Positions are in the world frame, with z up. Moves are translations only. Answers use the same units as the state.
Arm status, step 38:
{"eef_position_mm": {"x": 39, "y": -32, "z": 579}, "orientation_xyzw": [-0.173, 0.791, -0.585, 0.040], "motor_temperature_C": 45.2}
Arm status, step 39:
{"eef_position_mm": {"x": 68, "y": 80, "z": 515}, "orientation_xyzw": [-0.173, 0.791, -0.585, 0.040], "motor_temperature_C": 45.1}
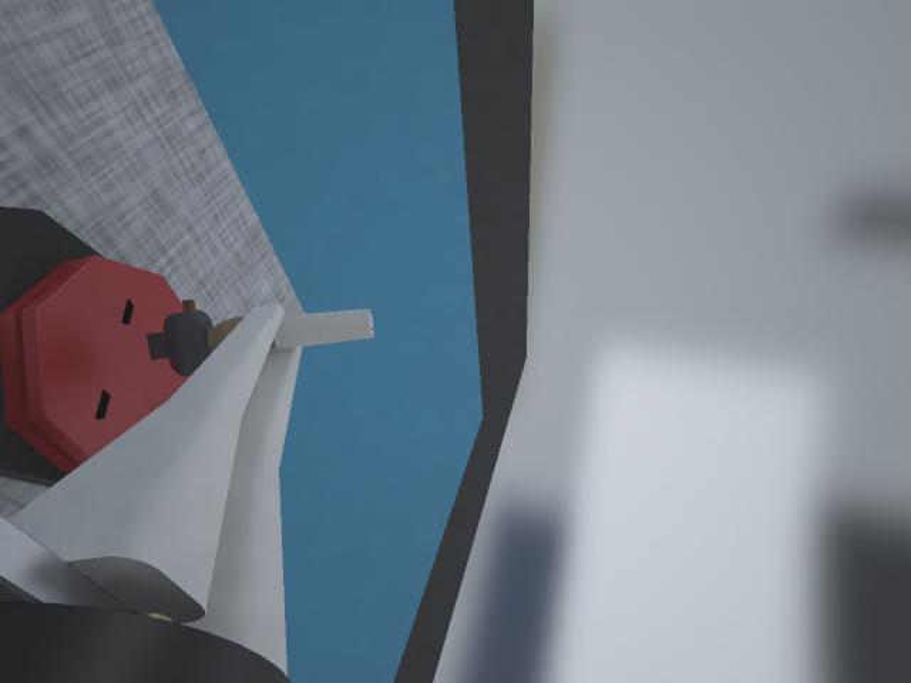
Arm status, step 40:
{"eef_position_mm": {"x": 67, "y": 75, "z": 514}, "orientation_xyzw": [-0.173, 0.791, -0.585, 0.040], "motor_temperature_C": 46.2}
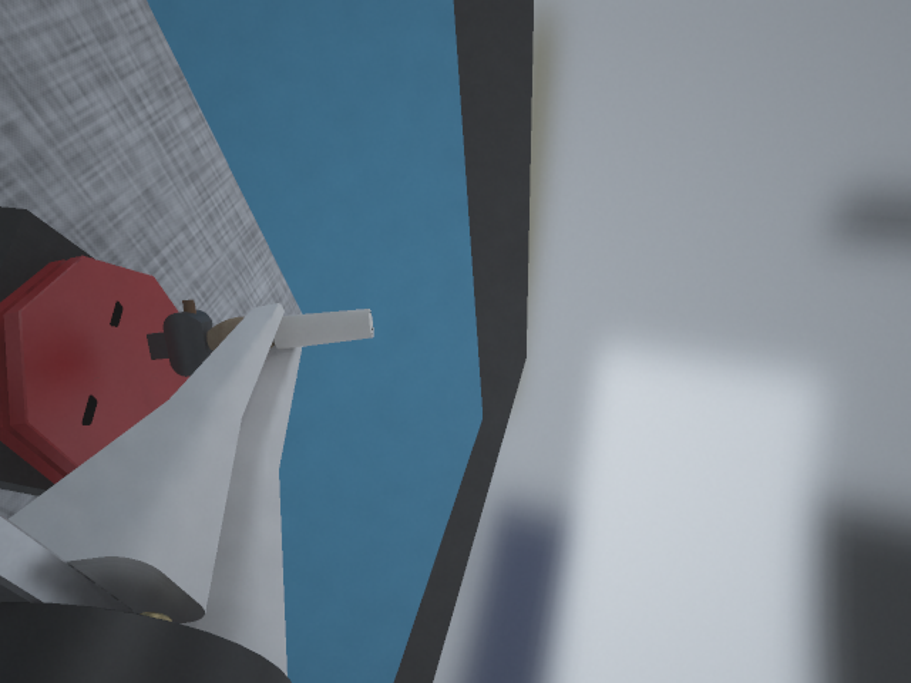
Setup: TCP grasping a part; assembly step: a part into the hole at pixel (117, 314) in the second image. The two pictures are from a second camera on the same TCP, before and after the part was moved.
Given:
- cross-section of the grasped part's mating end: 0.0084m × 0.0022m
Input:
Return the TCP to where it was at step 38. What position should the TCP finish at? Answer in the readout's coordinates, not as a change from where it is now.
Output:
{"x": 39, "y": -32, "z": 579}

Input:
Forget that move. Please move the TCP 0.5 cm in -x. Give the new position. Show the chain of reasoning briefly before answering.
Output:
Now at {"x": 67, "y": 75, "z": 514}
Move by {"x": -5, "y": 0, "z": 0}
x: 67 - 5 = 62
y: 75 + 0 = 75
z: 514 + 0 = 514
Answer: {"x": 62, "y": 75, "z": 514}
